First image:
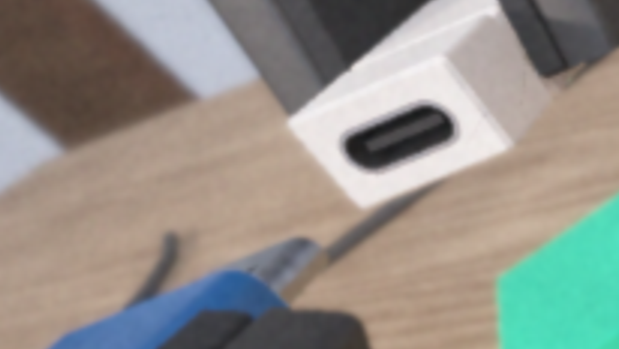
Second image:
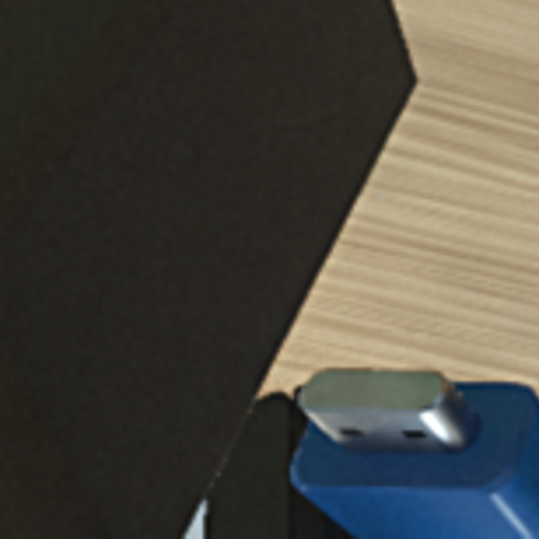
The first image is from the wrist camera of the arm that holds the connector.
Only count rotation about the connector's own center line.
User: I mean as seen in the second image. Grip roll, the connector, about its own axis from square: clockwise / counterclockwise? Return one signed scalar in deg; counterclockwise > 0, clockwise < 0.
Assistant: -25
